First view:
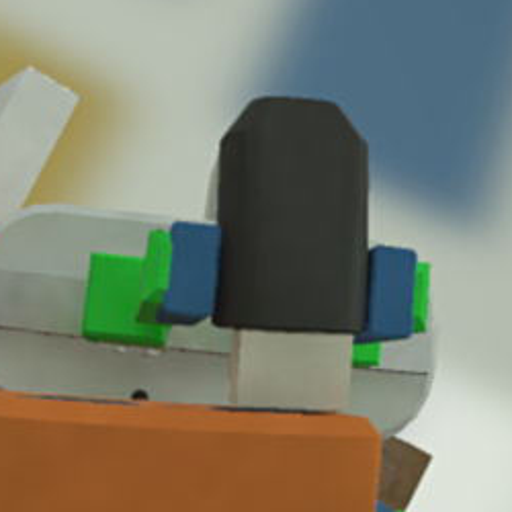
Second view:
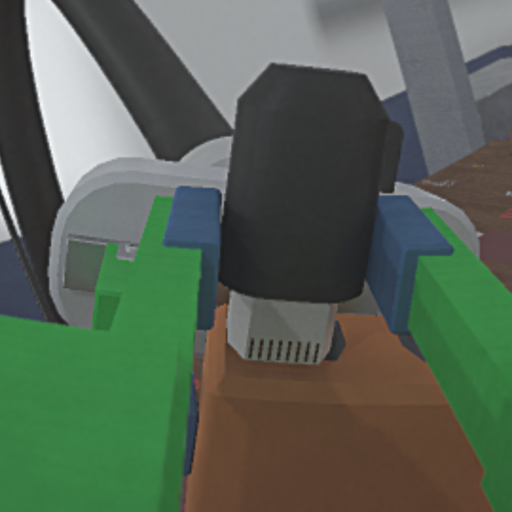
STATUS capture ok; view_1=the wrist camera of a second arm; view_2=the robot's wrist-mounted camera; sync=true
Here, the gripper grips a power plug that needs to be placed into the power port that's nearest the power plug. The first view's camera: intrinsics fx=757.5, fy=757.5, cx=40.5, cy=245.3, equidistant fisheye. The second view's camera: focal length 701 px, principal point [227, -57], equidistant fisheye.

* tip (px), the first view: [282, 405]
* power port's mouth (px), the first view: [265, 410]
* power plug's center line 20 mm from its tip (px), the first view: [290, 270]
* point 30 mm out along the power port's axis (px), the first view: [274, 203]
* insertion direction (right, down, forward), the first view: [-0.08, 0.98, -0.16]
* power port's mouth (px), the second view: [295, 337]
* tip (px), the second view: [278, 343]
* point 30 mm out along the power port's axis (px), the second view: [324, 168]
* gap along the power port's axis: 1 mm
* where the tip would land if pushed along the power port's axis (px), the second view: [277, 347]
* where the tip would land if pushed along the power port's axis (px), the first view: [281, 410]
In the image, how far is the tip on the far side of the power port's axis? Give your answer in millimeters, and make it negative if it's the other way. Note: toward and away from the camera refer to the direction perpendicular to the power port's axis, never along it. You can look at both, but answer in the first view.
+5
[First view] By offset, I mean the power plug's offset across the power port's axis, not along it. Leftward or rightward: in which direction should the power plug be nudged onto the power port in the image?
Leftward
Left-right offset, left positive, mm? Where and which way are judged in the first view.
-2 mm
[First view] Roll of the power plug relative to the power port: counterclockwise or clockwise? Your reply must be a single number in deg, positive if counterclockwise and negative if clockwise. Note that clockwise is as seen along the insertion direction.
0
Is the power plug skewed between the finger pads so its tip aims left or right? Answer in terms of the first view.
right
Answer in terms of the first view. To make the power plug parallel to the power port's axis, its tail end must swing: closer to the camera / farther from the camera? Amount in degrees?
4 degrees farther
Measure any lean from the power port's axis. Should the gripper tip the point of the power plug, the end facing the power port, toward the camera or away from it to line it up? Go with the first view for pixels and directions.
Toward the camera
